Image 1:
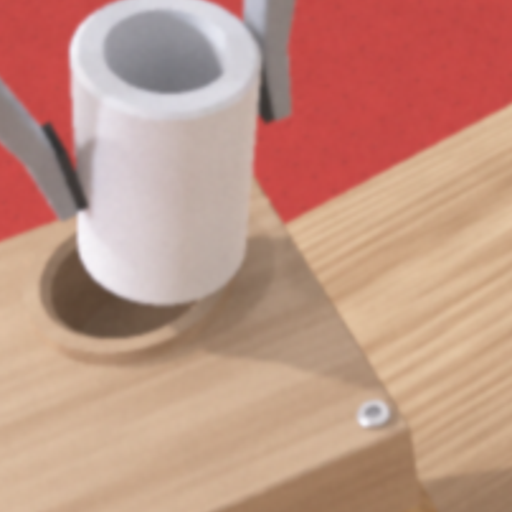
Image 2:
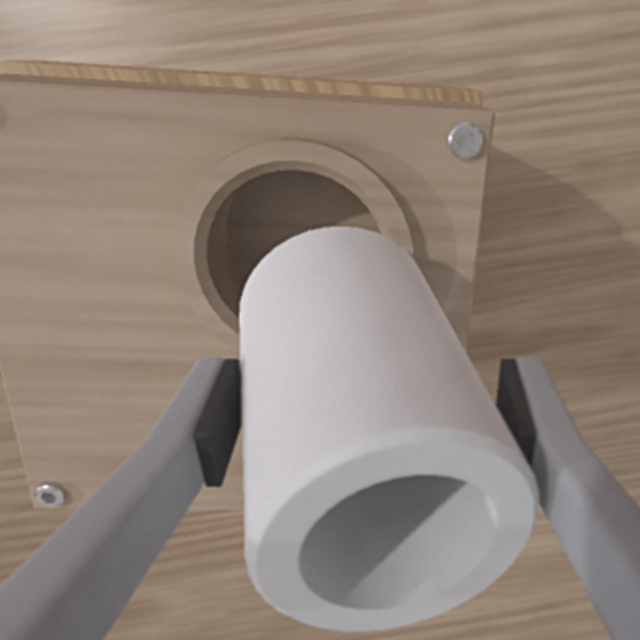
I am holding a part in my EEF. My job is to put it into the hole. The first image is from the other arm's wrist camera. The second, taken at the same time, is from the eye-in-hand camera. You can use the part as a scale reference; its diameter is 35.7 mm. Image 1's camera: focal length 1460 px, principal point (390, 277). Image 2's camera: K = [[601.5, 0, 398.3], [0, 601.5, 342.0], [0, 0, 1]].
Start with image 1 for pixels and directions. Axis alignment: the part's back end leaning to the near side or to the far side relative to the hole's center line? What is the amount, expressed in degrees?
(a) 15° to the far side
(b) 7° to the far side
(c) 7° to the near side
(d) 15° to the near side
c
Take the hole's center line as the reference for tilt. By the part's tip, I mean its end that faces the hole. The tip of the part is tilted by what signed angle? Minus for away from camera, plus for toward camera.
-7°
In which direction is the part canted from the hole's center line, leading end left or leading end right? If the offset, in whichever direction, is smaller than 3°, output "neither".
Left
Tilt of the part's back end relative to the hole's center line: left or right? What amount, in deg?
11° right
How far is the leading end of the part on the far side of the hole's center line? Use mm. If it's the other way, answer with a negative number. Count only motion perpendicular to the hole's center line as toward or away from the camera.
-5.1
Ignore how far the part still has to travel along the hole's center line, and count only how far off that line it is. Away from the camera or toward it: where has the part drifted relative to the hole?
Toward it
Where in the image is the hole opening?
(128, 272)
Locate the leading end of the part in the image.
(163, 240)
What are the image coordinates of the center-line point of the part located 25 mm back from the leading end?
(164, 158)
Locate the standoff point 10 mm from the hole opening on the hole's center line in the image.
(117, 240)
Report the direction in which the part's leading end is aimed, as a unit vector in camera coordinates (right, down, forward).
[-0.13, 0.65, 0.75]
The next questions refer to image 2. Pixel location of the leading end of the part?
(336, 314)
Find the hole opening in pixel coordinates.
(296, 263)
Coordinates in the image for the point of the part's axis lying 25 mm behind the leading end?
(359, 396)
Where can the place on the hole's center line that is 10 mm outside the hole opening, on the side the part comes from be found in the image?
(290, 280)
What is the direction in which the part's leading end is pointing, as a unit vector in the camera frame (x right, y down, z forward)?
[-0.22, -0.55, 0.80]
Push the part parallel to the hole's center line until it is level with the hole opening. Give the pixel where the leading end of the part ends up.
(338, 294)
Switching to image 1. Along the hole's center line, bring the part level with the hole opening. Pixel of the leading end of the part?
(173, 275)
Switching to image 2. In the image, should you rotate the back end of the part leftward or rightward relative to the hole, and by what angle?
Leftward, 12°
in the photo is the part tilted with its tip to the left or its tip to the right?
left
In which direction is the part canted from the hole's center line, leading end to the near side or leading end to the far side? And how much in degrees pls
7° to the near side
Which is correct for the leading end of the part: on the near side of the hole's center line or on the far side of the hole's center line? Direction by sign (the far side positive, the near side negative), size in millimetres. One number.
4.5
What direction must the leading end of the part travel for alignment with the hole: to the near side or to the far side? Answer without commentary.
Near side
